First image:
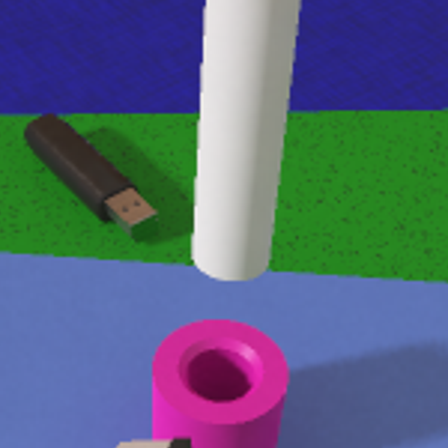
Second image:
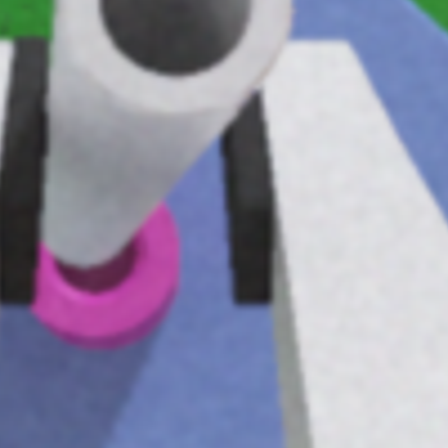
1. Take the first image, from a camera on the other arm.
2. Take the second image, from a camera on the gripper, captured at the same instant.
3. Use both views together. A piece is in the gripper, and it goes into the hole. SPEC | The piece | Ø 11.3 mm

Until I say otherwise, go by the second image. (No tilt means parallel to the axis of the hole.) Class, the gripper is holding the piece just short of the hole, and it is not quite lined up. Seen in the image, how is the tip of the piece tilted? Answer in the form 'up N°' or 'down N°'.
up 5°

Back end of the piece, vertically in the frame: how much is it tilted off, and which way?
5°, down

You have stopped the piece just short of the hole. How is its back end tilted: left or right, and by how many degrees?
Right, 5°

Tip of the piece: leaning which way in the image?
Left

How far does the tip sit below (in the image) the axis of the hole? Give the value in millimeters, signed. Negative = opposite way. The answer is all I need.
0.0
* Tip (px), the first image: (231, 257)
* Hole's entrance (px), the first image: (221, 369)
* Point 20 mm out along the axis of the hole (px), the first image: (228, 286)
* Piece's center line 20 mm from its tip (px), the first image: (241, 137)
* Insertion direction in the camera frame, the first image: [-0.17, 0.59, 0.79]
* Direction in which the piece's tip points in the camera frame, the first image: [-0.16, 0.69, 0.71]
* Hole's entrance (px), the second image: (94, 250)
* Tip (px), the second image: (84, 218)
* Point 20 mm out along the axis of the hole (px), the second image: (86, 226)
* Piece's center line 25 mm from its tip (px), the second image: (91, 201)
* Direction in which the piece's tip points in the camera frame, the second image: [-0.06, 0.19, 0.98]
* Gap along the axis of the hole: 26.2 mm
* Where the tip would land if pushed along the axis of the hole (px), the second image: (95, 250)
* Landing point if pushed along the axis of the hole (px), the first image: (220, 369)
